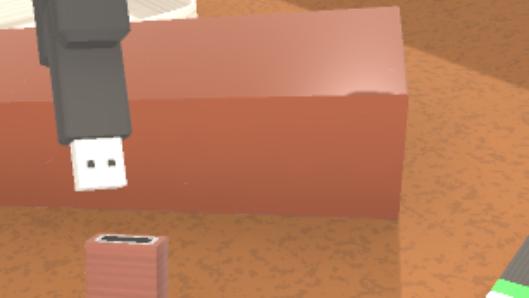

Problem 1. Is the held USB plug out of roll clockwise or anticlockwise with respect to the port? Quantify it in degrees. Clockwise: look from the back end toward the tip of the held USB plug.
anticlockwise, 38 deg
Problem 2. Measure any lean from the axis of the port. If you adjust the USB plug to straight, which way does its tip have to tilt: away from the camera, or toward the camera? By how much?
Away from the camera, 17 degrees
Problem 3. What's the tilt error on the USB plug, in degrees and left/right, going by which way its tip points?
6° right
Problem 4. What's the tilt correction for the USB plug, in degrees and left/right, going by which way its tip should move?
6° left
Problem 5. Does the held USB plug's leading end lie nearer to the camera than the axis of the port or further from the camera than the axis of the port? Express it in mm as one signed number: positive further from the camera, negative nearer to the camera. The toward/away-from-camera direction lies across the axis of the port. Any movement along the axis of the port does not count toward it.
2.2
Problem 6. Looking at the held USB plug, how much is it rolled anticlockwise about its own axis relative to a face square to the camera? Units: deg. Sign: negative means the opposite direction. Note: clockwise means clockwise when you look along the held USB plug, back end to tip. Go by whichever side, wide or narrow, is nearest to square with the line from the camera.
18
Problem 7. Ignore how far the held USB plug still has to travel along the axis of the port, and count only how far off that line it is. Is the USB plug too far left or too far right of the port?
left
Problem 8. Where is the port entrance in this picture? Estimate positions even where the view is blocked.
[126, 239]
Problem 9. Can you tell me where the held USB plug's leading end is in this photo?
[101, 188]
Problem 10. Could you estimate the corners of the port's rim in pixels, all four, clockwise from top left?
[98, 240], [105, 235], [154, 238], [148, 243]
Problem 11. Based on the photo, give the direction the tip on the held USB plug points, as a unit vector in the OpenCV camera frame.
[0.12, 0.99, -0.09]
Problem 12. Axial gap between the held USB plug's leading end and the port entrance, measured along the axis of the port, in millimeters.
12.4 mm
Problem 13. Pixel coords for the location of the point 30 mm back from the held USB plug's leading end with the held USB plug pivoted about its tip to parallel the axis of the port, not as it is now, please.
[97, 62]
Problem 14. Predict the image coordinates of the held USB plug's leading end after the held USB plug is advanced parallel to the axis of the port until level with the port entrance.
[102, 237]
